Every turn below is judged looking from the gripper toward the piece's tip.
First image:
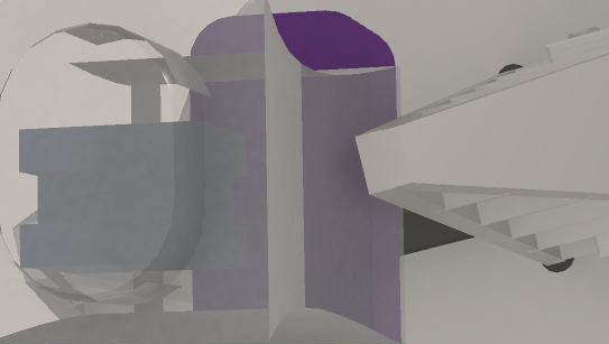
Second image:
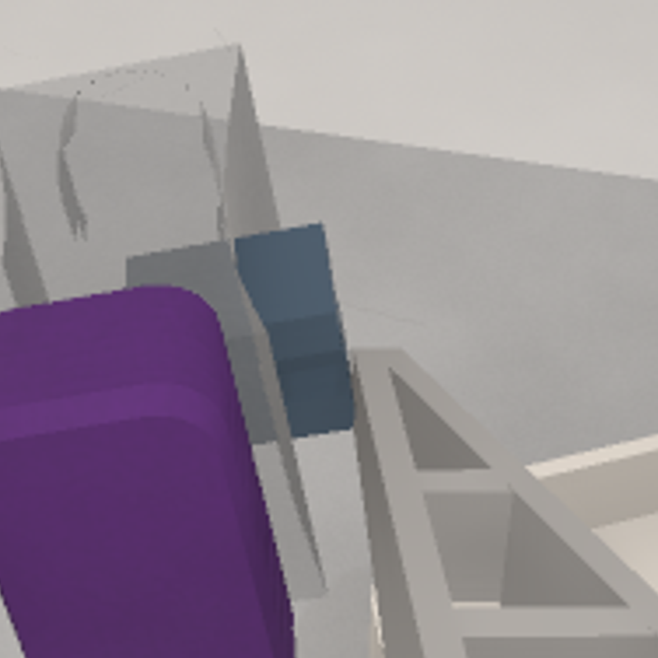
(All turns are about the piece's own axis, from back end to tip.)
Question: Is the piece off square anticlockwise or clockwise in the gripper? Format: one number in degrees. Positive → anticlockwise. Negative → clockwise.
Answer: 12
